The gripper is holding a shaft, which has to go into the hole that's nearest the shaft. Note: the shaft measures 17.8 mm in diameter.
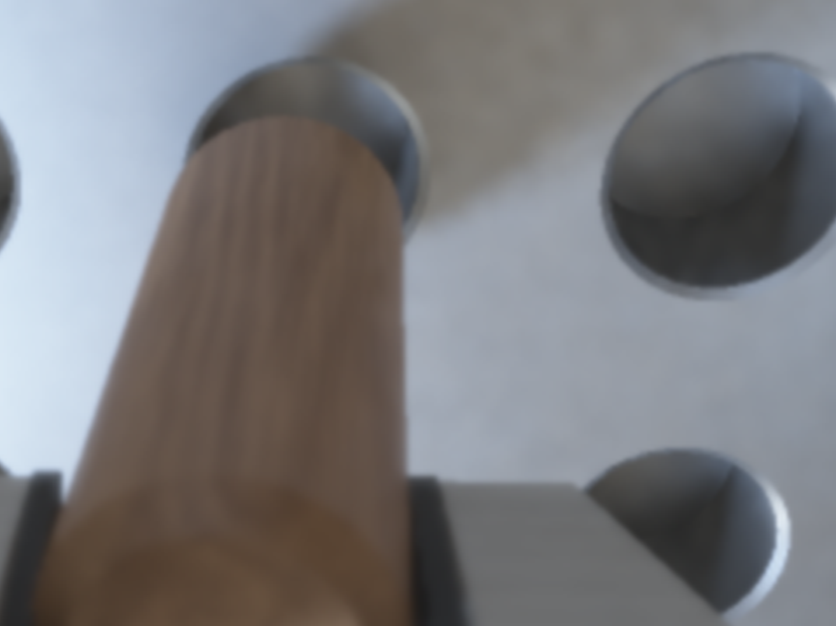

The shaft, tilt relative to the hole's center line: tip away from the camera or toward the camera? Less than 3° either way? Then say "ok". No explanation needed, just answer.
ok
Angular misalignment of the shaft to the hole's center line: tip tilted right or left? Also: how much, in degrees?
right, 3°
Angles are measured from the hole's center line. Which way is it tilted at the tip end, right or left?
right
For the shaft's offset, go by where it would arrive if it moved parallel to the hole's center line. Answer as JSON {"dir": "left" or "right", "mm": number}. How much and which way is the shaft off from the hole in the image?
{"dir": "left", "mm": 2}
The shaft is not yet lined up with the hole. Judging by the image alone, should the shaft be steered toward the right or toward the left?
Toward the right
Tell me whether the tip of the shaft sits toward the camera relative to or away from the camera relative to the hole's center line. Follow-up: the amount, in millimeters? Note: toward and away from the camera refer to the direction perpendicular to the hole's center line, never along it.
away, 1 mm
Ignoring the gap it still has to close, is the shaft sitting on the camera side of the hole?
No
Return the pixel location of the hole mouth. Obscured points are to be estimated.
[304, 181]
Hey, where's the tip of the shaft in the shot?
[282, 226]
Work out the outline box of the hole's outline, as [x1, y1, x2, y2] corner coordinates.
[192, 67, 420, 287]
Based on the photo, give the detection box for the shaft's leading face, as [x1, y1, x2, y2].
[191, 136, 375, 311]
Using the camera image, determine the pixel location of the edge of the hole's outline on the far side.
[304, 288]
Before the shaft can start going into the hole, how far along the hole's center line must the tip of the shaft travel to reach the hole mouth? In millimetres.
9 mm
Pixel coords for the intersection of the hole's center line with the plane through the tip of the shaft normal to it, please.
[305, 217]
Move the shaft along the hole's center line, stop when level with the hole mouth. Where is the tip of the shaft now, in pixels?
[283, 189]
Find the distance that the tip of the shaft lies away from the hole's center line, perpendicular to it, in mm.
2 mm
